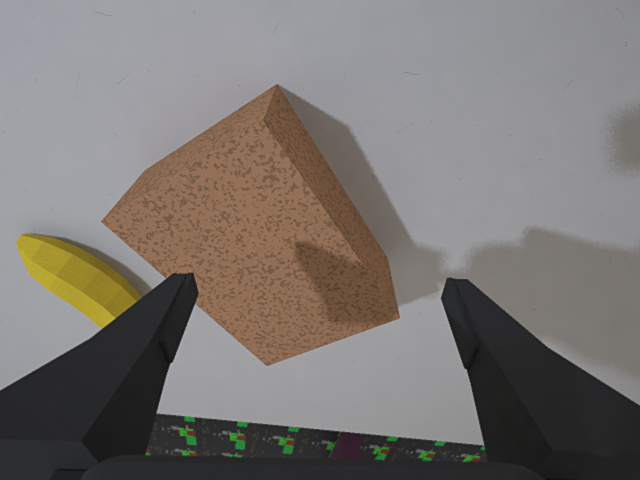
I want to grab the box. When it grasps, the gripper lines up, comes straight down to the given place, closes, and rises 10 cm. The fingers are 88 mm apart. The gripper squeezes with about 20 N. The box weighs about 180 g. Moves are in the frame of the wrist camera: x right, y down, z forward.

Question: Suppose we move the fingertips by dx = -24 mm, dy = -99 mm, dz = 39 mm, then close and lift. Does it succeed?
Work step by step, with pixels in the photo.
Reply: Open fingertips: (174, 58) and (364, 62)
Their height above the table: 15 mm
Way in: clear.
Between the pads: nothing. They close 9 mm to the side of it.
Answer: No.

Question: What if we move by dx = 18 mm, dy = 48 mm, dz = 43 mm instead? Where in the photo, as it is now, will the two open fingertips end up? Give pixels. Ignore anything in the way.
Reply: (265, 372) and (451, 376)

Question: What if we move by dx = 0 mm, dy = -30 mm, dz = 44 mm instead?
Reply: (227, 208) and (412, 212)
